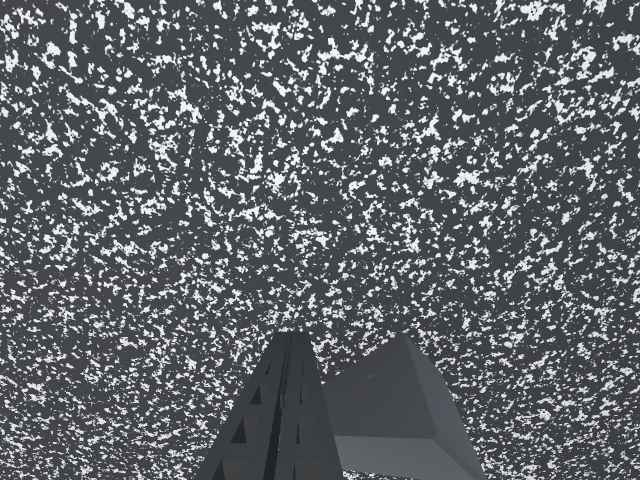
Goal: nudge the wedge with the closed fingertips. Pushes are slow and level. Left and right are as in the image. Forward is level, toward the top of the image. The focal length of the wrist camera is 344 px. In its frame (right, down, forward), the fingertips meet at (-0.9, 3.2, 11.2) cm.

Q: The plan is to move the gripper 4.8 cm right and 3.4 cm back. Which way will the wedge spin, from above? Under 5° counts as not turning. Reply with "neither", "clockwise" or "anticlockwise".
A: clockwise
